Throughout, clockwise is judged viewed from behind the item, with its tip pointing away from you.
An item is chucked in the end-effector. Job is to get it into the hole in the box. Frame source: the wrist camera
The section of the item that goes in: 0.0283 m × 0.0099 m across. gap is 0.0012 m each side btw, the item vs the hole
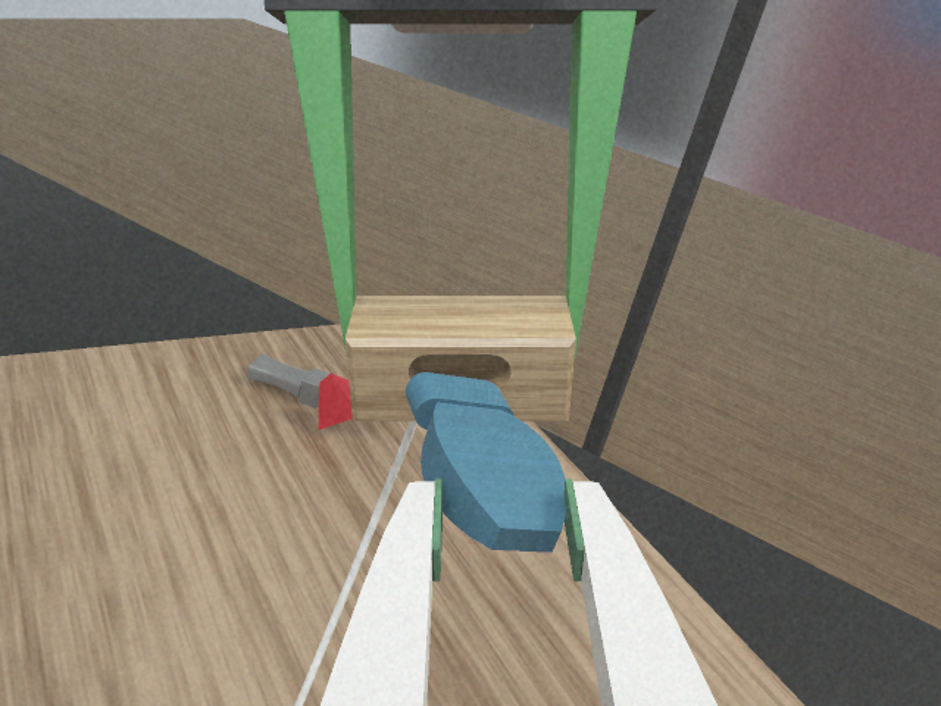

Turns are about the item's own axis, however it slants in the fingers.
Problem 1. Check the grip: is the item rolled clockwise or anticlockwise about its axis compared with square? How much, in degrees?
clockwise, 18 deg
